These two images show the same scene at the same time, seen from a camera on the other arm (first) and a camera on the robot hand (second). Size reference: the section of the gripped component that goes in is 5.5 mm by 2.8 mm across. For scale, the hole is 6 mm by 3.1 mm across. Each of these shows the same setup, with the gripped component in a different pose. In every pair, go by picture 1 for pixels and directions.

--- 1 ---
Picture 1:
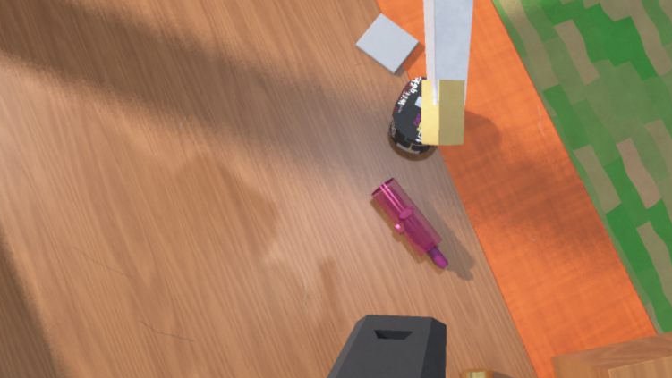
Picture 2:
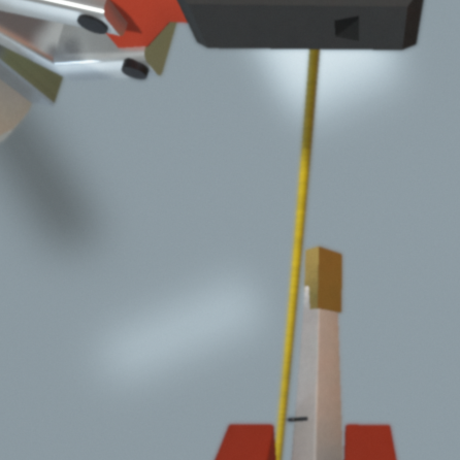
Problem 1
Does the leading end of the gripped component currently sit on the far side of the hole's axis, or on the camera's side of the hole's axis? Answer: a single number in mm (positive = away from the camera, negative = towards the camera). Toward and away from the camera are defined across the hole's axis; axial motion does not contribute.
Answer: -4
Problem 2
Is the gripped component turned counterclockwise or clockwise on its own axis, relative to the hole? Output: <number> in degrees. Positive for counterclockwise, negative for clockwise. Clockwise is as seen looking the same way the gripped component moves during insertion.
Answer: 31.0
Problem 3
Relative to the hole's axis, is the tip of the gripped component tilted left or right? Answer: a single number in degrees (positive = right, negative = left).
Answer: 0.0
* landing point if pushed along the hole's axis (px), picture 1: x=442, y=346

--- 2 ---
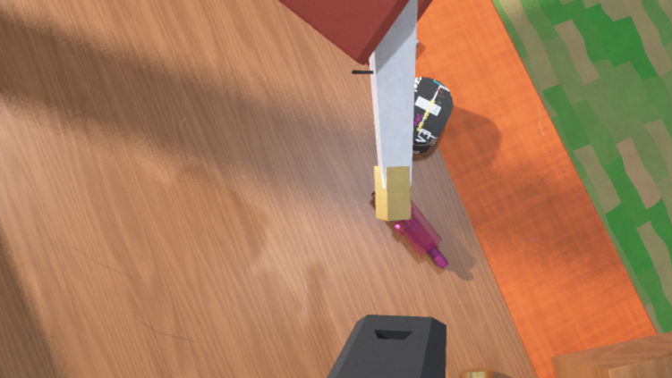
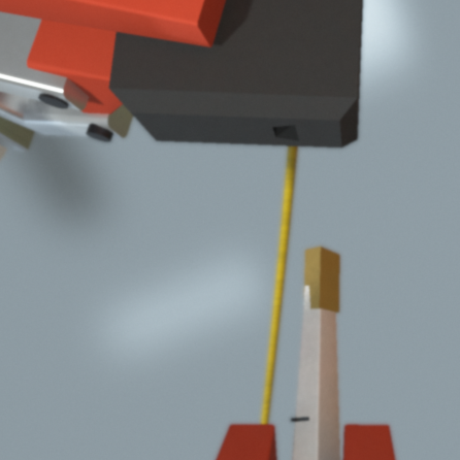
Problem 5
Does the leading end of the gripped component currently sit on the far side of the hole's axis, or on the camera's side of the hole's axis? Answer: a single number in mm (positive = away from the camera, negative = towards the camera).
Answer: 6
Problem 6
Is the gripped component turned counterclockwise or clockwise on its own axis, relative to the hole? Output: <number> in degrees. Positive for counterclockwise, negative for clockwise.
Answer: 24.8
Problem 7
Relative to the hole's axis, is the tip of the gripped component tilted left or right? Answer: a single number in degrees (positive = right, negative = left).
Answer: 1.3
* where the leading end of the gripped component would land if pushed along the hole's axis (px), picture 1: x=396, y=320
